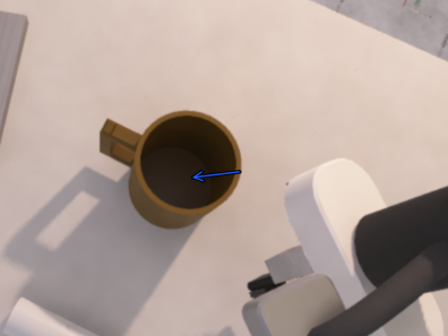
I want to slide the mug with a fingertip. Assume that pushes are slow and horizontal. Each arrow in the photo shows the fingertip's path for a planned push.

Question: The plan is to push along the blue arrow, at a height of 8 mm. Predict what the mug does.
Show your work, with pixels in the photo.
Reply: The push goes from [239, 171] to [193, 177].
In the photo, it goes mostly left.
The center of mass is at [170, 172]. Projected to the push's height, it's at [165, 180].
The push's line passes through the center of mass.
Pushing left, through the center of mass, slides it with almost no turn.
Answer: It slides along with almost no turn.
